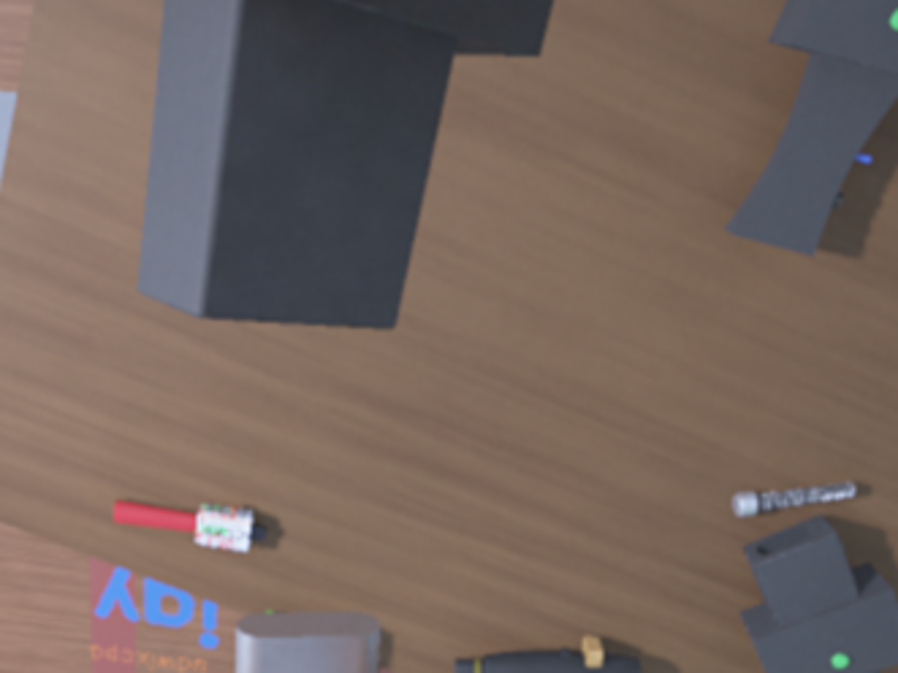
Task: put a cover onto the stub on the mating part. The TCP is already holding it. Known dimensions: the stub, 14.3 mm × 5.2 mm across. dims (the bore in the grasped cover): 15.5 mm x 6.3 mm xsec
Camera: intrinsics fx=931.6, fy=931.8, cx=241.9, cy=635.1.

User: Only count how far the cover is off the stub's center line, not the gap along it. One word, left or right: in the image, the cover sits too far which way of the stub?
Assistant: left
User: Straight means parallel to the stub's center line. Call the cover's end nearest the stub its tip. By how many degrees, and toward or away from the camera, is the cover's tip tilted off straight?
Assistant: 2 degrees, toward the camera.
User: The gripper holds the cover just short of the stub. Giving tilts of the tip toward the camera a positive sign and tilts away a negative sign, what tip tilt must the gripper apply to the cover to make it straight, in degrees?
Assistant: -2°
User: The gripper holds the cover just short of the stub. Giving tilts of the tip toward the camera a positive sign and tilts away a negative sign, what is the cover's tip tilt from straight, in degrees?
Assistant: +2°
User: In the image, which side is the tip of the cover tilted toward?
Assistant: Left
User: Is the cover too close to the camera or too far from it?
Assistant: Too far
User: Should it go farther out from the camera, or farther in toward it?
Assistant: Farther in toward the camera, 1 mm.
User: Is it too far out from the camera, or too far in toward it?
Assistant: Too far out from the camera, 1 mm.
